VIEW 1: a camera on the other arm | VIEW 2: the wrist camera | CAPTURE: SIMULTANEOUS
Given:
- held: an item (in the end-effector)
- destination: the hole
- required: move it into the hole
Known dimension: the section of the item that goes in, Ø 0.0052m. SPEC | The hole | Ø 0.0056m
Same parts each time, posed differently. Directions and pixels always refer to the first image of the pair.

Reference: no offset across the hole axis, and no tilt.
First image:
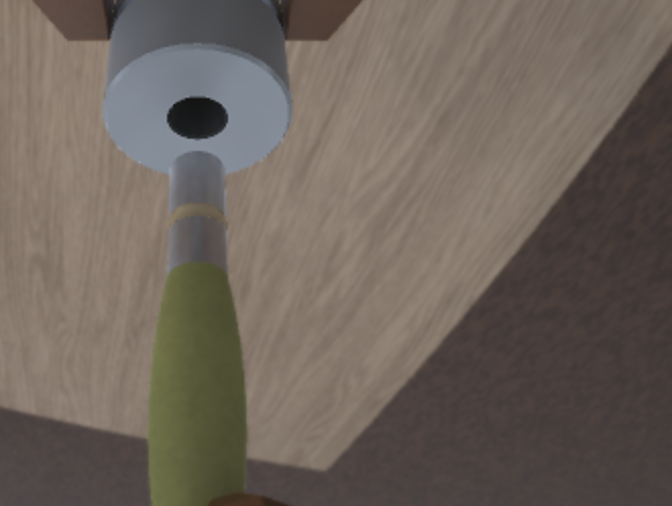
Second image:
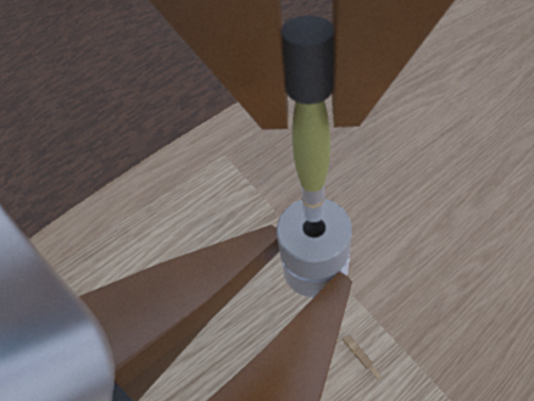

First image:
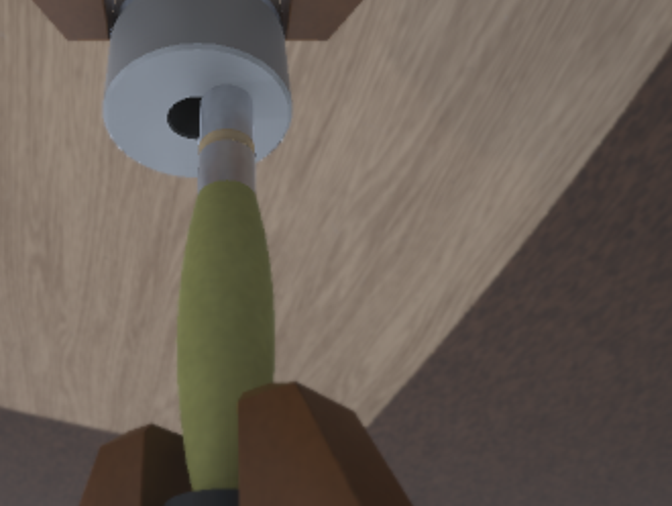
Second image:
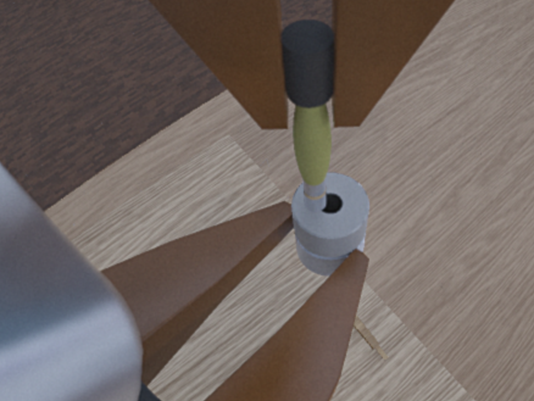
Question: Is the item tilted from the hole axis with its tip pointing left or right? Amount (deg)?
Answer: right, 1°
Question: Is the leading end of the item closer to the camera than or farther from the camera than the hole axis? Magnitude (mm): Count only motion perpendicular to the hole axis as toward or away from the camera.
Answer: closer, 2.3 mm
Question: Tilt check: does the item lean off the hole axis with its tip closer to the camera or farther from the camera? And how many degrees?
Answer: farther, 2°
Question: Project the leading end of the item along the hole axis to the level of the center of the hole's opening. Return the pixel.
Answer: (226, 101)
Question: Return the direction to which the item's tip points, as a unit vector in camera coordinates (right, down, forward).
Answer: [0.03, -0.75, 0.66]
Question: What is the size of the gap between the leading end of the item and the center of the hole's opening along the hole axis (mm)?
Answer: 0.3 mm

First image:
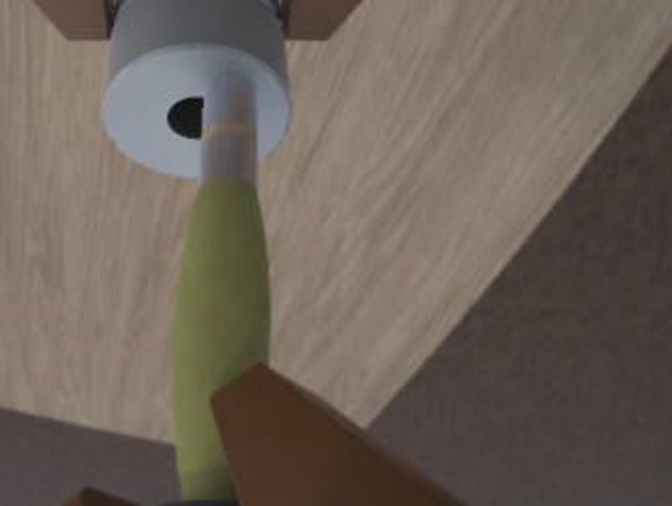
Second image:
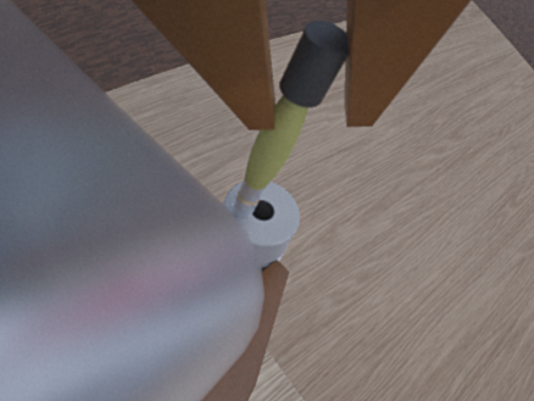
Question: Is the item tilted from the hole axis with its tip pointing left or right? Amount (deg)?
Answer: right, 3°
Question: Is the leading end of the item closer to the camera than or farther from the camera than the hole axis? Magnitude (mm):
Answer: closer, 4.0 mm
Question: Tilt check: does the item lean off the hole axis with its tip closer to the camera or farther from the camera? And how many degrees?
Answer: closer, 2°
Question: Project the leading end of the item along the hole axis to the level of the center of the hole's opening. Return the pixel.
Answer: (231, 88)
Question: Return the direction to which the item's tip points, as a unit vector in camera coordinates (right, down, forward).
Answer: [0.05, -0.80, 0.59]
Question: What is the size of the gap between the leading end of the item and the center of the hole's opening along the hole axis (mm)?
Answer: 0.3 mm

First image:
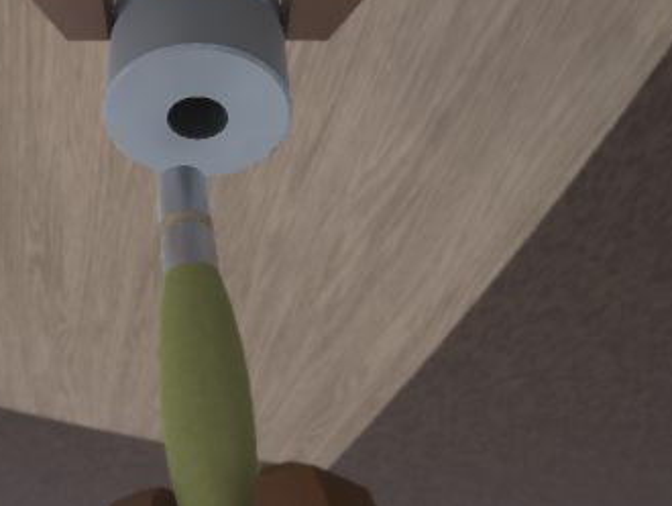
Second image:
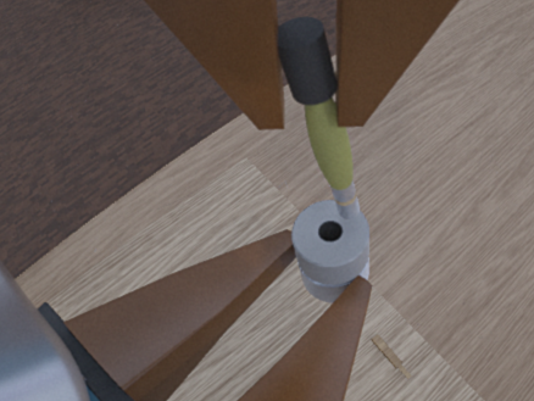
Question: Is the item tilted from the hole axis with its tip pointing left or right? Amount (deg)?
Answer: left, 5°
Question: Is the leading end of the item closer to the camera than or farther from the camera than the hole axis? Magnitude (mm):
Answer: farther, 5.6 mm
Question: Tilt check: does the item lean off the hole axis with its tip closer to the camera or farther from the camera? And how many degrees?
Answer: farther, 5°
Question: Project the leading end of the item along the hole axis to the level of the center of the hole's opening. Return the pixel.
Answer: (182, 156)
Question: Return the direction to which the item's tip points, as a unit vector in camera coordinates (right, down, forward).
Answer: [-0.09, -0.72, 0.69]
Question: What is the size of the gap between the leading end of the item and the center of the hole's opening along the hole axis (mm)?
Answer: 3.6 mm

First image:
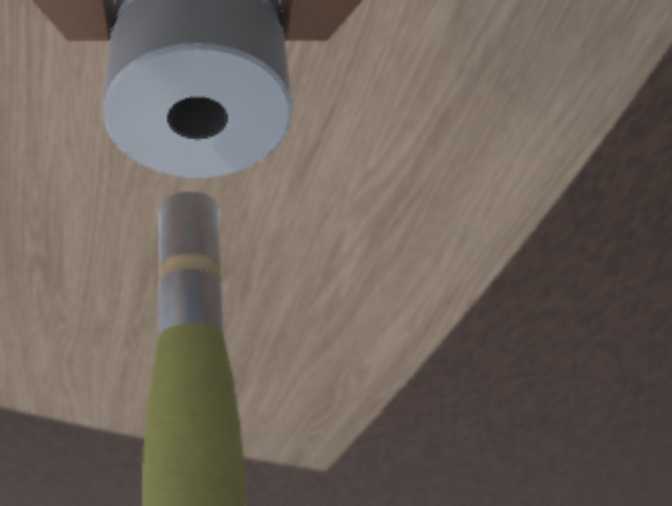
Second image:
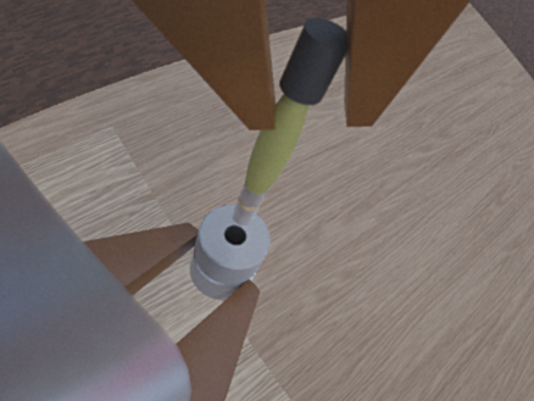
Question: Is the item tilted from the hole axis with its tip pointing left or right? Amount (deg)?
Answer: left, 1°
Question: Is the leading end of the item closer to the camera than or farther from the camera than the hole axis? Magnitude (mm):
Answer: closer, 2.2 mm
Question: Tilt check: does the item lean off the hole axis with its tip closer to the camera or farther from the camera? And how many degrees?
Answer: closer, 5°
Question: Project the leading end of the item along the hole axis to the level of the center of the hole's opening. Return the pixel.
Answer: (189, 102)
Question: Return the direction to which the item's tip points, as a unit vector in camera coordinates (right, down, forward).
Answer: [-0.02, -0.83, 0.56]
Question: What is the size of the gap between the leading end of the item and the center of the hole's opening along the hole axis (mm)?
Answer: 12.9 mm
